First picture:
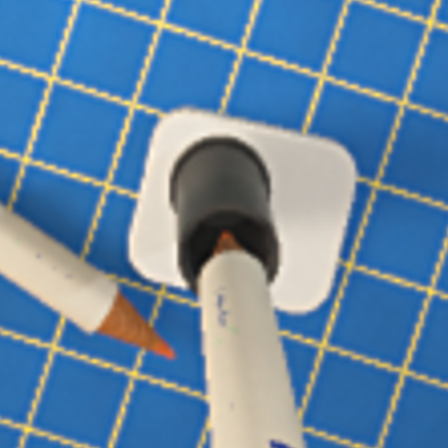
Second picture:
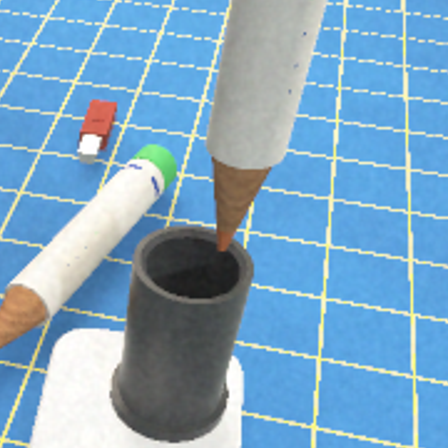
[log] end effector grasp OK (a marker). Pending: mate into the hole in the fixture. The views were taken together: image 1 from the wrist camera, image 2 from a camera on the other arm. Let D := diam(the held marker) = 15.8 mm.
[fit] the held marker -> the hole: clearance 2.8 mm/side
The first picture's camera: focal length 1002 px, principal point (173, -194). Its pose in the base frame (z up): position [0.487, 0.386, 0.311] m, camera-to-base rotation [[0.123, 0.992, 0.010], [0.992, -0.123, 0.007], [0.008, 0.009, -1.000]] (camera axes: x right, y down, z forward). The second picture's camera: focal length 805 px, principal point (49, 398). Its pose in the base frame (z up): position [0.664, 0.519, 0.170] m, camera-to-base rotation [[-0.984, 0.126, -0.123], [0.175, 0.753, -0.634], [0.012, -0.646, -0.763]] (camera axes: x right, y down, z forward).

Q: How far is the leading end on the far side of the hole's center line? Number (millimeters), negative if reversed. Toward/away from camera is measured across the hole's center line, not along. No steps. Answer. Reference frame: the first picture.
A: -6.2

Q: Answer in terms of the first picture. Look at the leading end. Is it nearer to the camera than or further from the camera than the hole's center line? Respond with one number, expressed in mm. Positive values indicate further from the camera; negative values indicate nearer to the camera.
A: -6.2

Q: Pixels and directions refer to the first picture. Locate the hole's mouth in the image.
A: (228, 254)

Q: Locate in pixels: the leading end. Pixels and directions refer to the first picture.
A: (225, 235)

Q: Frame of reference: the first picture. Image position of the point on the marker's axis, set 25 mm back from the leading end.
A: (233, 283)

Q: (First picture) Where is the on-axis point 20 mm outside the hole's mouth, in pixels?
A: (234, 293)

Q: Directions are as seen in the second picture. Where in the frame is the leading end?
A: (221, 249)

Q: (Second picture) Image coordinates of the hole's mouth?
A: (193, 262)

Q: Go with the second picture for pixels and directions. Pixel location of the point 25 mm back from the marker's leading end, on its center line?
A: (244, 151)

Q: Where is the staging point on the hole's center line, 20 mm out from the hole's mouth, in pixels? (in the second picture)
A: (207, 187)

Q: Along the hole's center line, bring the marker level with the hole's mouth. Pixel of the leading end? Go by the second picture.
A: (219, 259)

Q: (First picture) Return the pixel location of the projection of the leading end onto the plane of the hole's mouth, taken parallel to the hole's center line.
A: (225, 231)

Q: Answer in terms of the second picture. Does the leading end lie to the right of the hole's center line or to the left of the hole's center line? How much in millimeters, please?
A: 5.6 mm right

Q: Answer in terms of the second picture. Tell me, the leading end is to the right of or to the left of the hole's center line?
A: Right
